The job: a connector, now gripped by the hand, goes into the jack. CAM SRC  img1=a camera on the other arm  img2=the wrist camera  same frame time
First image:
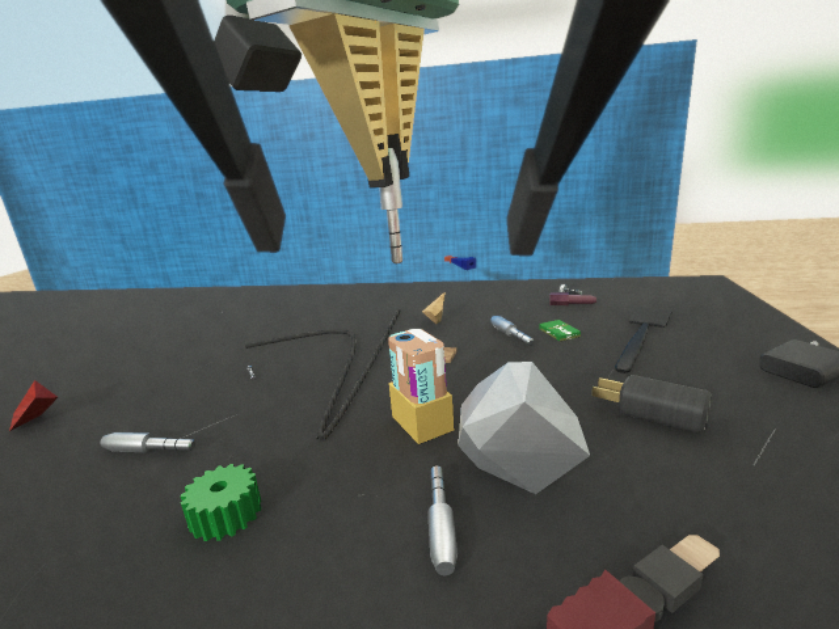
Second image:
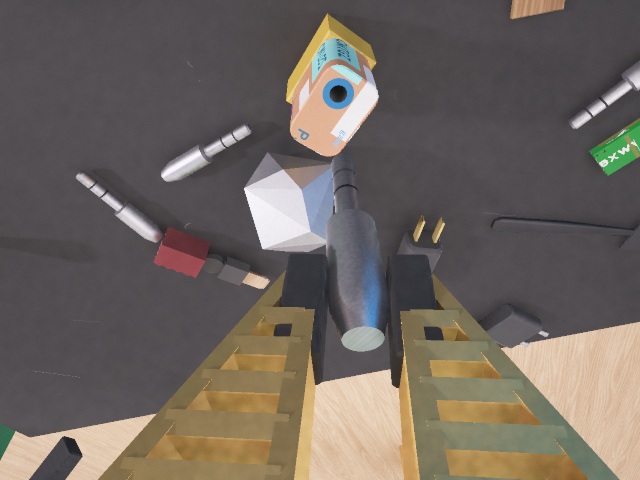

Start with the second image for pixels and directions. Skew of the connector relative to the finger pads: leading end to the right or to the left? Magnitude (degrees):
Left, 5°

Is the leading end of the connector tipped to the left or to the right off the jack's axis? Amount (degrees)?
0°

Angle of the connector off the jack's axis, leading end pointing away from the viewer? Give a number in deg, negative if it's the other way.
1

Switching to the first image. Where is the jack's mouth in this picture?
(404, 337)

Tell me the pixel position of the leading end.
(397, 262)

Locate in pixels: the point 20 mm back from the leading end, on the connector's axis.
(393, 226)

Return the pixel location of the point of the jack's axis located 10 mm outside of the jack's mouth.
(403, 321)

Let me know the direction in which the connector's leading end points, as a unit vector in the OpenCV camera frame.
[0.08, 0.93, 0.34]

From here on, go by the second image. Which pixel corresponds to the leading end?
(342, 161)

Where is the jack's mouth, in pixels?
(338, 94)

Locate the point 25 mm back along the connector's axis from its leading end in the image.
(348, 215)

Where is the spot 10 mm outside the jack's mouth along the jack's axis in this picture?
(339, 105)

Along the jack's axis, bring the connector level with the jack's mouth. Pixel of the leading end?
(335, 95)

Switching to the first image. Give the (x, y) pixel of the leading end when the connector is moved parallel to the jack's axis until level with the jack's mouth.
(404, 338)
